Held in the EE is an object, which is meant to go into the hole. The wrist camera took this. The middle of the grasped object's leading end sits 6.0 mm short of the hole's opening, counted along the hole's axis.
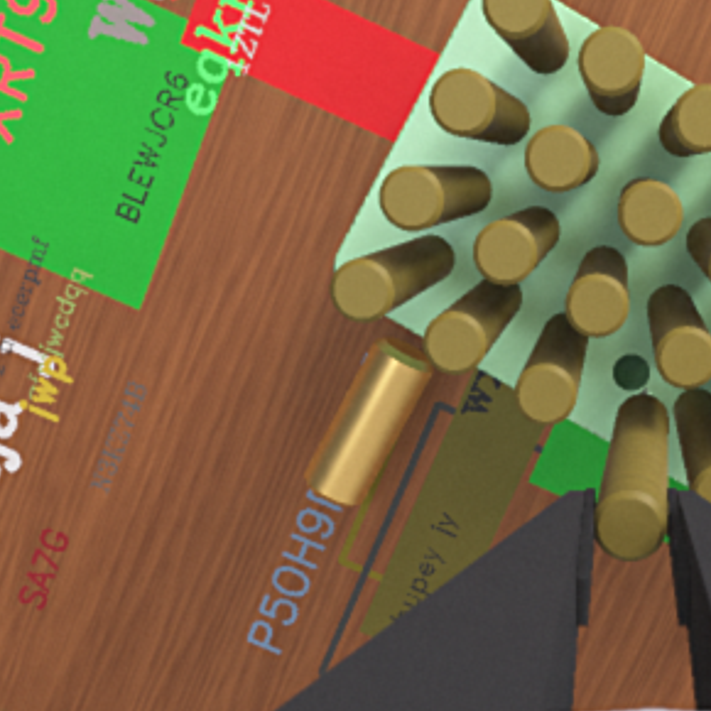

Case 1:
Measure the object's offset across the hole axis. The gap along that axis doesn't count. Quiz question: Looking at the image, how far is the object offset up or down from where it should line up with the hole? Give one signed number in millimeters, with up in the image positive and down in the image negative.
-3.4 mm
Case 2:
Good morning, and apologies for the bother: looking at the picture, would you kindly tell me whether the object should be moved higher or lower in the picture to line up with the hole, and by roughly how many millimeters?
Higher, by 3.4 mm
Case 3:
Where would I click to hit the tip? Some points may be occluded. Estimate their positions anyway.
[645, 391]
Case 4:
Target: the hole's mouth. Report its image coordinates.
[631, 372]
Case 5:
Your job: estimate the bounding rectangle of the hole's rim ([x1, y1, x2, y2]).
[612, 354, 650, 390]
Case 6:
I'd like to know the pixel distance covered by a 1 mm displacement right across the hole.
4.1
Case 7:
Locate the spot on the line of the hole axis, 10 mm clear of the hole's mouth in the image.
[631, 380]
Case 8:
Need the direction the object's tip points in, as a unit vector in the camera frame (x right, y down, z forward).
[0.04, -0.22, 0.97]
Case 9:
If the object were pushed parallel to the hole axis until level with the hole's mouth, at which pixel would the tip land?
[645, 386]
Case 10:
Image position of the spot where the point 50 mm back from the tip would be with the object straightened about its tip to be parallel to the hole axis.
[650, 440]
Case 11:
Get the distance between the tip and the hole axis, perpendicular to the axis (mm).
4.8 mm
